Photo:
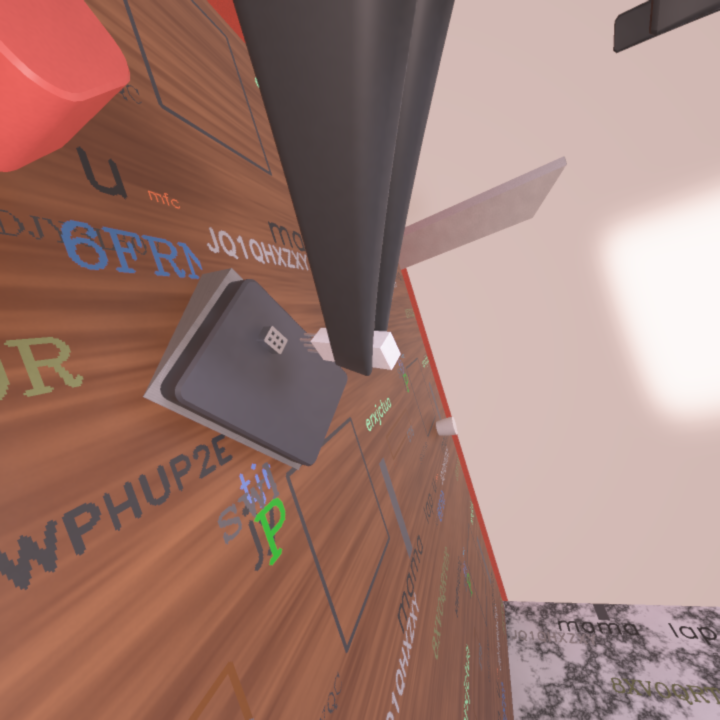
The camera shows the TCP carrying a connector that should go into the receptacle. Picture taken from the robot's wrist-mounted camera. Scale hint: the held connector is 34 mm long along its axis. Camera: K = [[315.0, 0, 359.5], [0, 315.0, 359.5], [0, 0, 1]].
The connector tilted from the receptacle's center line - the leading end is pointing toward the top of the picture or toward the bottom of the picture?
Up
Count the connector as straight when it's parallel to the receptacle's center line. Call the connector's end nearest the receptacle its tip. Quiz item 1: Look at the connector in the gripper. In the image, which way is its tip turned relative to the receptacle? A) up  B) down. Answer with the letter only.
A
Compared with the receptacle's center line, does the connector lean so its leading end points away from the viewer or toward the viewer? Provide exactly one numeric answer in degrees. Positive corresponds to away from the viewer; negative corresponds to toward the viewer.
3
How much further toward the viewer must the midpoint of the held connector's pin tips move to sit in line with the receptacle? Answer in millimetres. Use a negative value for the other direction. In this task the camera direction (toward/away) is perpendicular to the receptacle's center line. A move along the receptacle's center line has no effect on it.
-0.1
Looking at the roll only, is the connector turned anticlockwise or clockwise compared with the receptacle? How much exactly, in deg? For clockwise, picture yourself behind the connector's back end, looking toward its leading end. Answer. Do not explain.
Clockwise, 10 degrees
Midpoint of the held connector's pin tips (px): (306, 342)
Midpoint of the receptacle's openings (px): (276, 340)
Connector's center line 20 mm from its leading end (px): (352, 347)
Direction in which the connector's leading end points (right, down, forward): [-0.79, -0.11, 0.60]
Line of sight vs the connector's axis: 43 degrees
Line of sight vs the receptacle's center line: 41 degrees
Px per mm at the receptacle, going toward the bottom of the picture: 2.8
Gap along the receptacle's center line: 15.1 mm
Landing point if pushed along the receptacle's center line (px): (276, 342)
